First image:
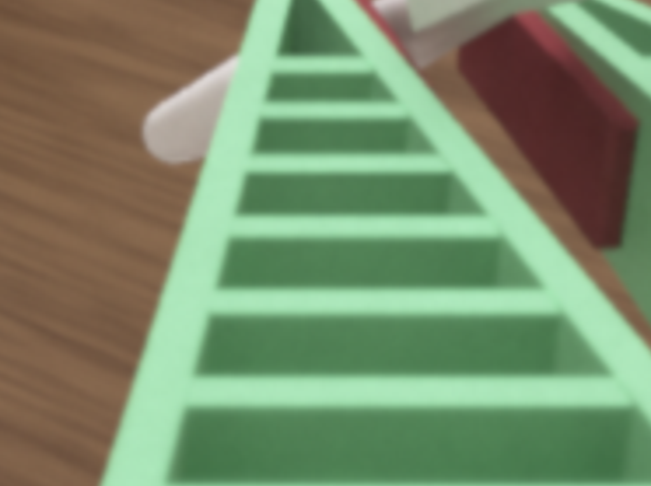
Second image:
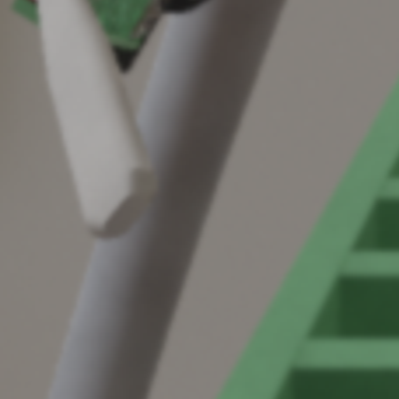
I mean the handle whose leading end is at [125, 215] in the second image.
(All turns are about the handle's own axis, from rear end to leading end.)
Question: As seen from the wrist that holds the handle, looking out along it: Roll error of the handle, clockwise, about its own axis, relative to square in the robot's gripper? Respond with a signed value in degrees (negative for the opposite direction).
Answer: -10.4

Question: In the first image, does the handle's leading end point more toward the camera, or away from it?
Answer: Away
